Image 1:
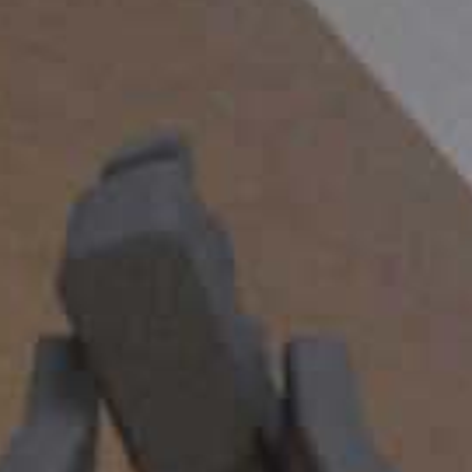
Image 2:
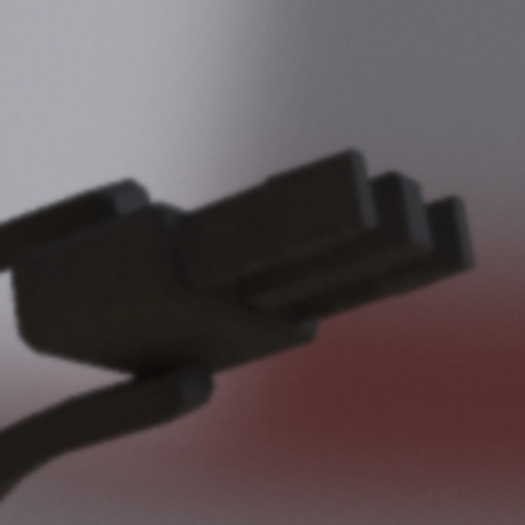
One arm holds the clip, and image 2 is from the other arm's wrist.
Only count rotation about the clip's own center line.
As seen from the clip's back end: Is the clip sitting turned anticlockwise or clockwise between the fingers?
anticlockwise
